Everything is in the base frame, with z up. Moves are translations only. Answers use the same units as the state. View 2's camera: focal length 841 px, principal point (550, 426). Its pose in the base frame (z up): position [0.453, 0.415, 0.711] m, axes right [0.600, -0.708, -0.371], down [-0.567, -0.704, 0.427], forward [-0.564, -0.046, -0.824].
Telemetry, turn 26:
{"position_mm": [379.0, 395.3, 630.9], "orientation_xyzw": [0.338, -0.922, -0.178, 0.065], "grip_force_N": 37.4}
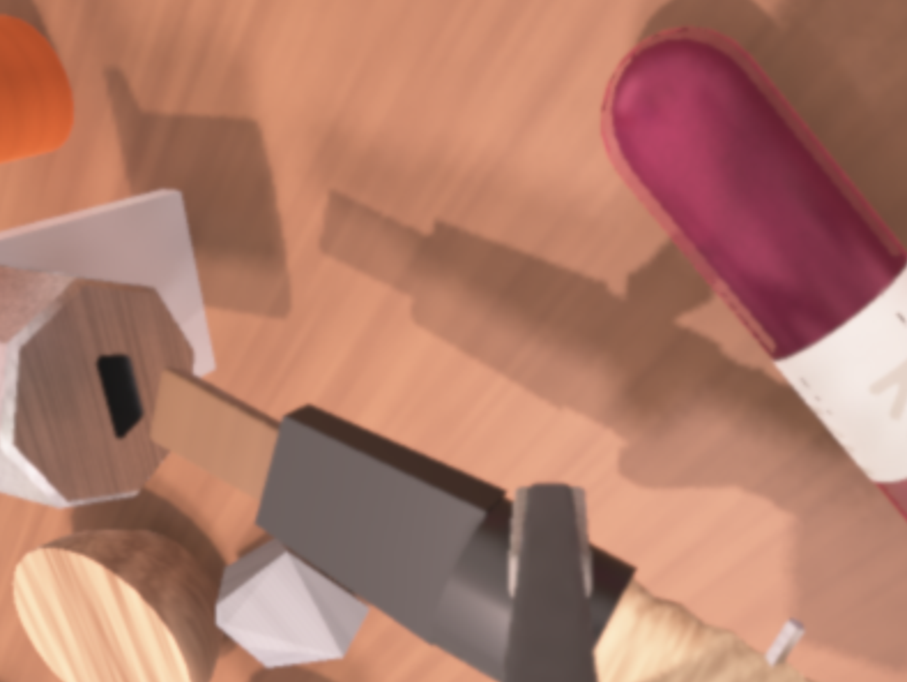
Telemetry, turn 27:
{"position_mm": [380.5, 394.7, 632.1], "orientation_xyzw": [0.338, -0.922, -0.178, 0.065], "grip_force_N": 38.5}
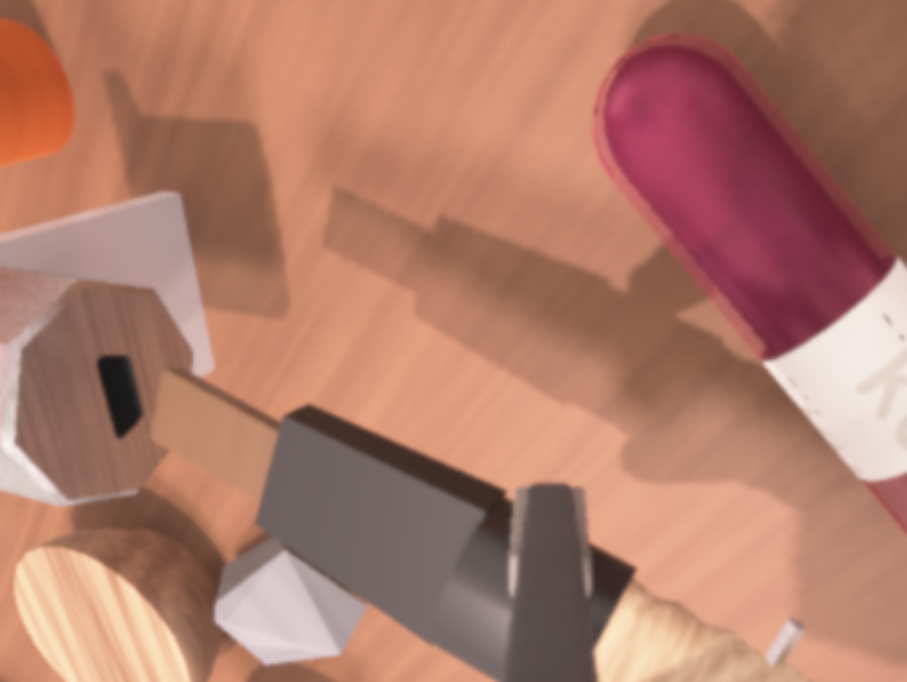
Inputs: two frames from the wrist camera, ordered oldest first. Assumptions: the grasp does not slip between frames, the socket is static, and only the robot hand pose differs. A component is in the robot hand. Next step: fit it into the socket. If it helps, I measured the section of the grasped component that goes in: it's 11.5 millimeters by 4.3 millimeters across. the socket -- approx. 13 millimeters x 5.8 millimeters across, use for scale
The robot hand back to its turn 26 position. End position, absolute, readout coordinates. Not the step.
[379.0, 395.3, 630.9]

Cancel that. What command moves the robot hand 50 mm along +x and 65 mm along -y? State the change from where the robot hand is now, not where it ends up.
[50.0, -65.0, 0.0]

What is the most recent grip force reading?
38.5 N

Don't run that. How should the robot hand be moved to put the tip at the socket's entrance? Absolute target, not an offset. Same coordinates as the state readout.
[371.4, 402.1, 629.4]
